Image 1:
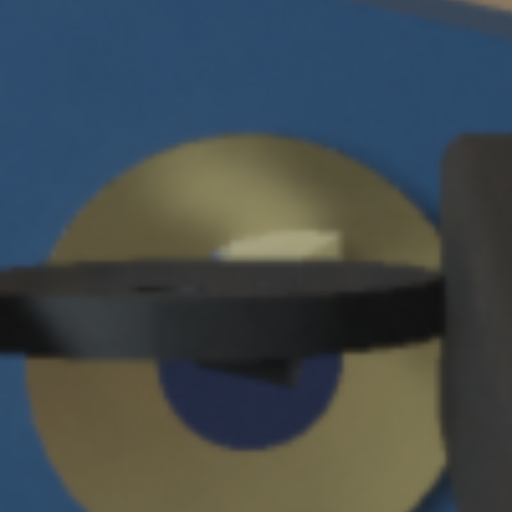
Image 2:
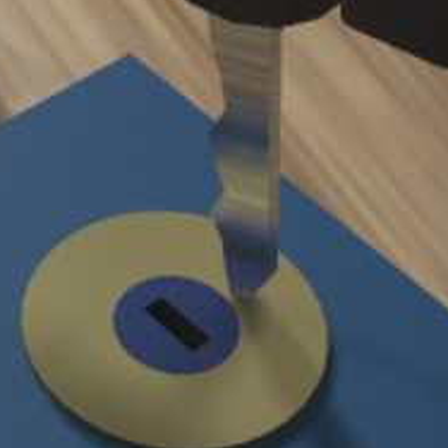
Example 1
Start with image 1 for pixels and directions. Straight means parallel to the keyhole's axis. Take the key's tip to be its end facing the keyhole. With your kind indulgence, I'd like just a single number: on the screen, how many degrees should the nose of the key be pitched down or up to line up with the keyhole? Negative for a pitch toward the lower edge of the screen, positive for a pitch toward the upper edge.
+4°

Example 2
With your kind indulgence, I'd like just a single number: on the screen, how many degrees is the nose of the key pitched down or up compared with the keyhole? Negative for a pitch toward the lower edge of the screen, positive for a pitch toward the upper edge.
-4°

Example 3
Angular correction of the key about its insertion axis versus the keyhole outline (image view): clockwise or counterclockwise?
clockwise

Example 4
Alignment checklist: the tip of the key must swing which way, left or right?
left

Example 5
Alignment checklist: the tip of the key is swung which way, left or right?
right

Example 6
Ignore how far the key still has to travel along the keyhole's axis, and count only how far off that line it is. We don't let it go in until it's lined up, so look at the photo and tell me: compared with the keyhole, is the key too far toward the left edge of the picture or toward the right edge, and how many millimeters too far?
Toward the right edge, 3.1 mm

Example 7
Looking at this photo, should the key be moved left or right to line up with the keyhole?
It should be moved left.

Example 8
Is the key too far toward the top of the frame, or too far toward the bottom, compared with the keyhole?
Too far toward the top

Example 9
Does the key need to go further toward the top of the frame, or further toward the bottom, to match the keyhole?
Further toward the bottom
